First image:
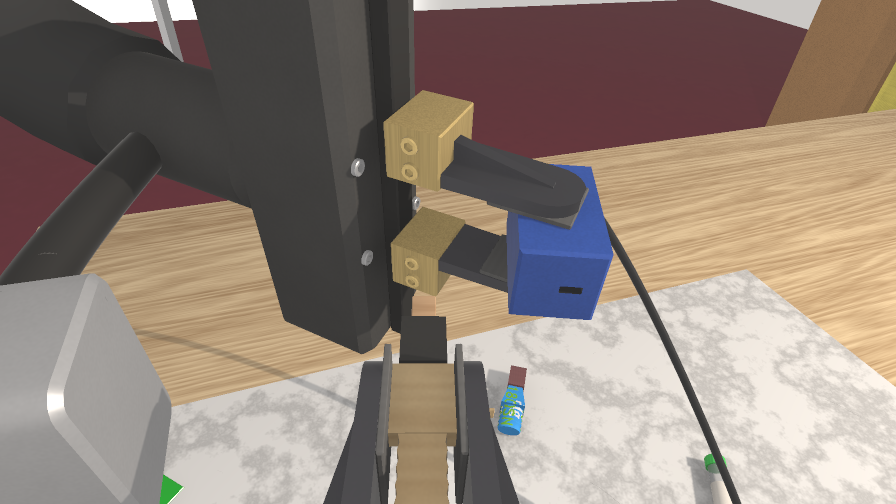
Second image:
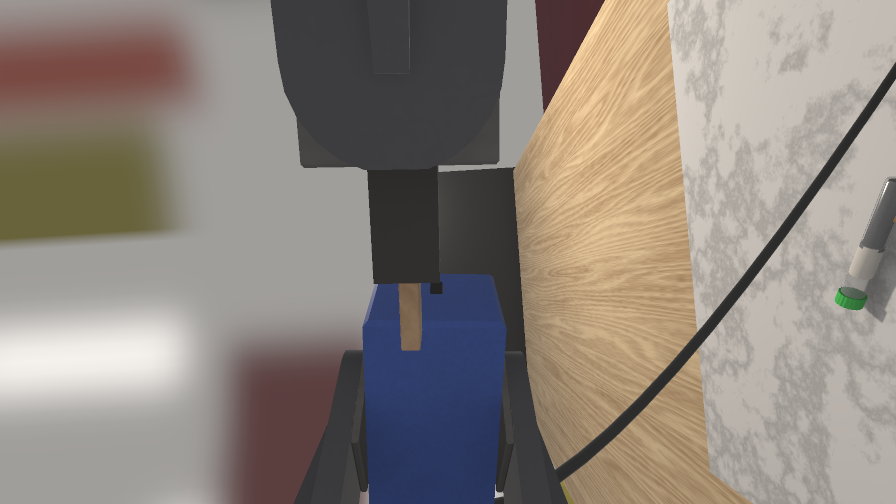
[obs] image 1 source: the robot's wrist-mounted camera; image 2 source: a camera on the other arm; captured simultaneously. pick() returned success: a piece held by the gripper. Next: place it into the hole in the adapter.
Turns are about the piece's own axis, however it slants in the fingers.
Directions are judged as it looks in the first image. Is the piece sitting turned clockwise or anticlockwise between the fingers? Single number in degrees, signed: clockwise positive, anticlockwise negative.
0
